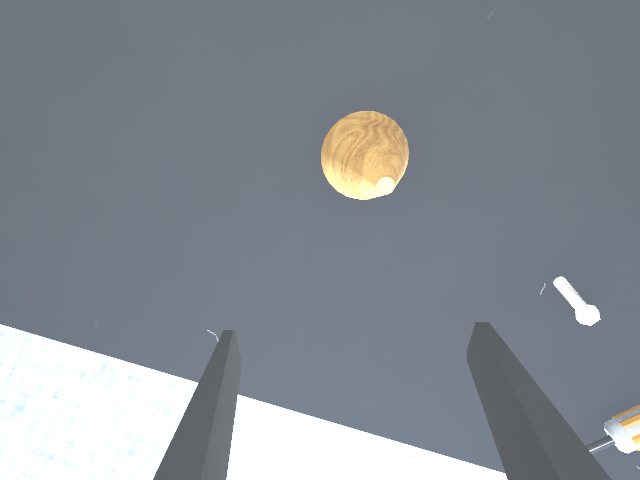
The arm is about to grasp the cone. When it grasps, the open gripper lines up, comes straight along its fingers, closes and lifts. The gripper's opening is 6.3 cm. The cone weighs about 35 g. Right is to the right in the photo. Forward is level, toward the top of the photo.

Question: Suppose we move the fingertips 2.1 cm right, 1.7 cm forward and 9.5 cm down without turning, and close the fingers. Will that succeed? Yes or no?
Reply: Yes
